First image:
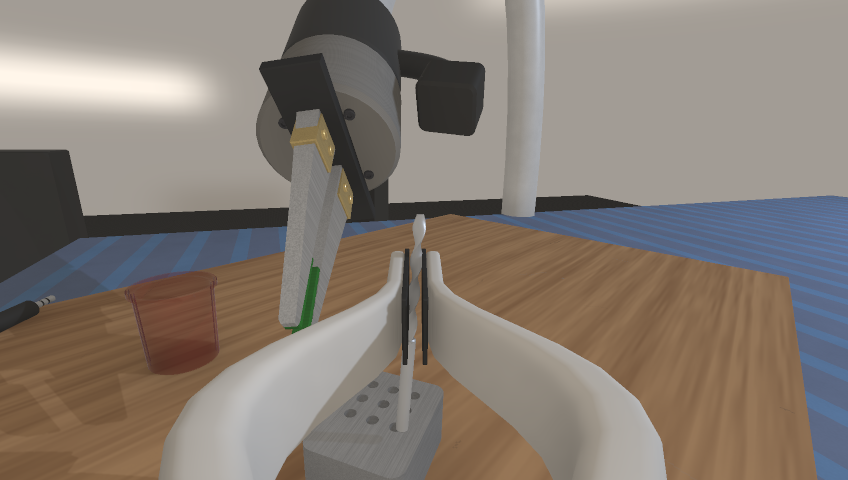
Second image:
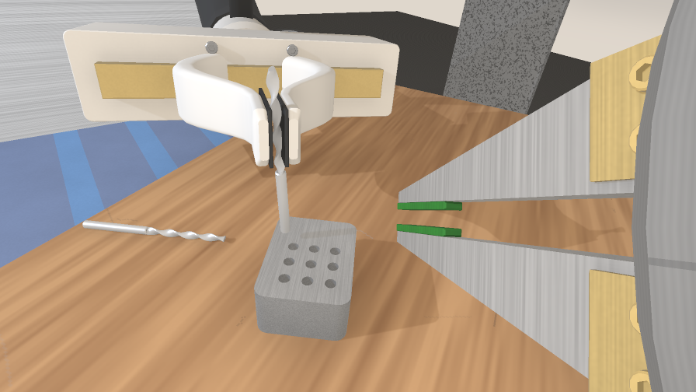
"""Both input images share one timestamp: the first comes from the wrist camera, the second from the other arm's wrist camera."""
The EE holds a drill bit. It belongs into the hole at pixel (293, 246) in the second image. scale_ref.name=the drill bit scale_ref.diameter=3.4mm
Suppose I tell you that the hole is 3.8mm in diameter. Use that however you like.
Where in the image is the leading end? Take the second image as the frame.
(285, 230)

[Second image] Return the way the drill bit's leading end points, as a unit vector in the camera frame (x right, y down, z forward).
[-0.05, 0.75, 0.66]

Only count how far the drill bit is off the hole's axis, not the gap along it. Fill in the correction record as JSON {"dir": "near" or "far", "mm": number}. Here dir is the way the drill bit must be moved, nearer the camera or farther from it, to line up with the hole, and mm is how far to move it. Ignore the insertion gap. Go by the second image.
{"dir": "near", "mm": 4.5}

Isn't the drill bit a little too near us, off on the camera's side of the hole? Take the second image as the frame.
No

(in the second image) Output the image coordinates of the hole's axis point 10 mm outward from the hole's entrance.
(293, 225)

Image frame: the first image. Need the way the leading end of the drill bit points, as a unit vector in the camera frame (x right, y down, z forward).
[-0.08, 0.98, 0.18]

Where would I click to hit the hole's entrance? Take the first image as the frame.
(395, 426)

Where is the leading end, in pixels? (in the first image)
(401, 429)

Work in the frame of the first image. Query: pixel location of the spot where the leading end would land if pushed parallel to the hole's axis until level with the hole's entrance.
(401, 439)

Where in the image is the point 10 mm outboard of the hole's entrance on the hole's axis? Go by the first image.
(395, 397)

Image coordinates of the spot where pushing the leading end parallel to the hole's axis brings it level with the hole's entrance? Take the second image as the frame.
(285, 238)

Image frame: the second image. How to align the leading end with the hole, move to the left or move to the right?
right

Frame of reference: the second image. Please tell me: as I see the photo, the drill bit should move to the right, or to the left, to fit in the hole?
To the right

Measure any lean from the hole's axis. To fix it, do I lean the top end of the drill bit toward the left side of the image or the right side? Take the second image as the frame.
Right side

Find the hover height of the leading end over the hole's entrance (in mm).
3.7 mm

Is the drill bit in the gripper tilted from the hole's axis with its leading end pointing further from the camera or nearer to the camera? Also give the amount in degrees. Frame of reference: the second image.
further, 6.2°
